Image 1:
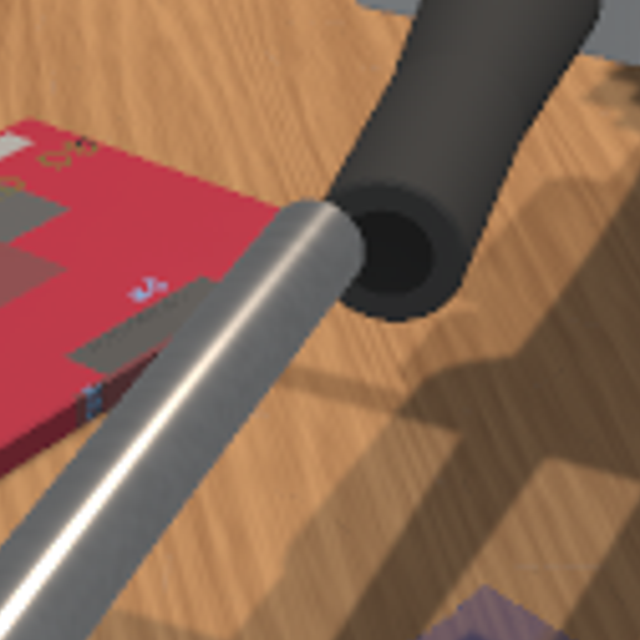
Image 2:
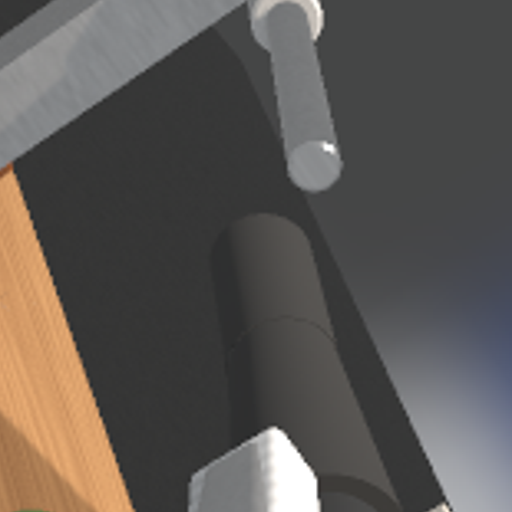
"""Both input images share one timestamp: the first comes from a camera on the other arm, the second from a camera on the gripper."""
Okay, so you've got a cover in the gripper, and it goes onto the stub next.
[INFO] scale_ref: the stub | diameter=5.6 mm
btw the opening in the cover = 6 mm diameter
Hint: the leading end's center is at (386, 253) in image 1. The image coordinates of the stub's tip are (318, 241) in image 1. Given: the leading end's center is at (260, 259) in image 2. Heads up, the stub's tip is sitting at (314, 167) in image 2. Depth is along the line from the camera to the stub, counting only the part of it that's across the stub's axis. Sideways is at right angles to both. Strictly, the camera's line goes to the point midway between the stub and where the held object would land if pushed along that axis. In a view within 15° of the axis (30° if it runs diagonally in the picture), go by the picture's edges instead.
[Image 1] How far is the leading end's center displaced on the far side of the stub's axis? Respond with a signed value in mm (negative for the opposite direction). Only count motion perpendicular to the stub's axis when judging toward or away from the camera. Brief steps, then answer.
Image 1: leading end at (386, 253), stub at (318, 241)
Image 2: leading end at (260, 259), stub at (314, 167)
Let g be the gap along the axis, d the offset away from image 1's camera, and s the offset to the right in image 1
s ≈ 3.5 mm
In image 1 it looks 2.0 mm out along the axis: 0.55 g - 0.84 d + 0.02 s = 2.0
In image 2 it looks 7.6 mm out along the axis: 0.34 g + 0.74 d - 0.58 s = 7.6
Solving: g = 13.7 mm, d = 6.7 mm
Answer: 6.7

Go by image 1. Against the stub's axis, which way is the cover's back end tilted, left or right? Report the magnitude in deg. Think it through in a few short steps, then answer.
Leading end at (386, 253)
30 mm back along its center line: (476, 69)
If it were straight, that would be at (520, 75)
The difference has a component of 38.4 px left
At about 13.86 px/mm, that's 38.4 / 13.86 = 2.8 mm
Its back end leans asin(2.8 / 30) = 5° that way, so its leading end points right
Answer: left, 5°
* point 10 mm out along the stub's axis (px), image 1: (377, 168)
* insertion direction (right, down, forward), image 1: [-0.29, 0.64, -0.71]
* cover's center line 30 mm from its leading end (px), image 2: (295, 424)
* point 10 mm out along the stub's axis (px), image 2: (321, 202)
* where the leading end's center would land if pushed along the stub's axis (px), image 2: (255, 208)
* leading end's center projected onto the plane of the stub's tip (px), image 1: (309, 356)

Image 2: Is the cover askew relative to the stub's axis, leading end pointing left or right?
left

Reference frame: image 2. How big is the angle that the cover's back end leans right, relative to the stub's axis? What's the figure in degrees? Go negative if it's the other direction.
3
